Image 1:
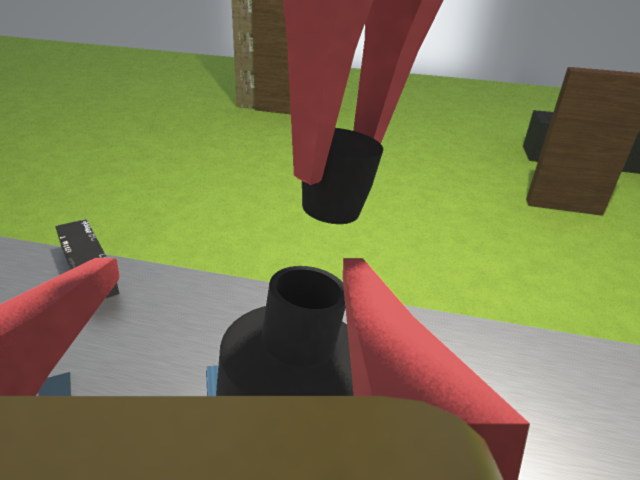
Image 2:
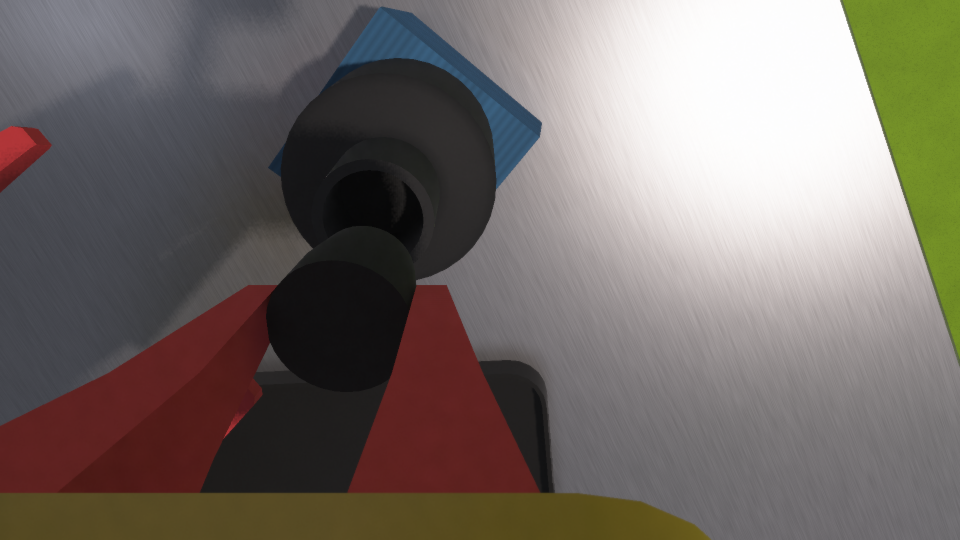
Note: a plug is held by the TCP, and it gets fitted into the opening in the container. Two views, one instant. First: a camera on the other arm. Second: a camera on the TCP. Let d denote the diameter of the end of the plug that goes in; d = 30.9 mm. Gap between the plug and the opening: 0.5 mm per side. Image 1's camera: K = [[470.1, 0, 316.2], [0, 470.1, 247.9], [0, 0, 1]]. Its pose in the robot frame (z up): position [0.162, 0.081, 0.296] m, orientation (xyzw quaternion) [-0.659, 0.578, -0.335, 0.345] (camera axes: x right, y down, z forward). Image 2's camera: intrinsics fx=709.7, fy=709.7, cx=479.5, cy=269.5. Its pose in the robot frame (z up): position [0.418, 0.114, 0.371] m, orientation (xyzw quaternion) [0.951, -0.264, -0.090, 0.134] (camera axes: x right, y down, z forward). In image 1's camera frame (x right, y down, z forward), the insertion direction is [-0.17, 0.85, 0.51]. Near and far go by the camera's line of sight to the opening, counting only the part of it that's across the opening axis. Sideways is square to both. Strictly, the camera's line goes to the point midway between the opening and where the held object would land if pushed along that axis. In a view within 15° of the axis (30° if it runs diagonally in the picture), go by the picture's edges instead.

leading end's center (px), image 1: (330, 209)
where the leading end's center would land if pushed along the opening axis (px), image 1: (315, 285)
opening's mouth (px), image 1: (309, 288)
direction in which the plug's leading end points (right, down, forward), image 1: [-0.16, 0.83, 0.54]
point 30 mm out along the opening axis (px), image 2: (357, 253)
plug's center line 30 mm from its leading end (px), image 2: (341, 325)
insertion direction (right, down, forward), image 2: [0.00, -0.38, 0.93]
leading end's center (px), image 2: (365, 272)
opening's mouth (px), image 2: (373, 219)
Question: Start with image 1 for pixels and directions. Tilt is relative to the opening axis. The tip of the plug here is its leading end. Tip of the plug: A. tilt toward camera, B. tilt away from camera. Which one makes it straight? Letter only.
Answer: A
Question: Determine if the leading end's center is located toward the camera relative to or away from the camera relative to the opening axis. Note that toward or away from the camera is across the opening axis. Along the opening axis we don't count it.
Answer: away
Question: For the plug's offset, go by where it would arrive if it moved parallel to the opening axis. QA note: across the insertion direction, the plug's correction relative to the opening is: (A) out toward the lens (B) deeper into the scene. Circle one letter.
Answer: A
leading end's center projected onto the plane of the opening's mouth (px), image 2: (385, 221)
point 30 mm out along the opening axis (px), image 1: (319, 234)
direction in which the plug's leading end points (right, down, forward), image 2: [0.04, -0.39, 0.92]
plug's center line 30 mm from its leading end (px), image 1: (343, 145)
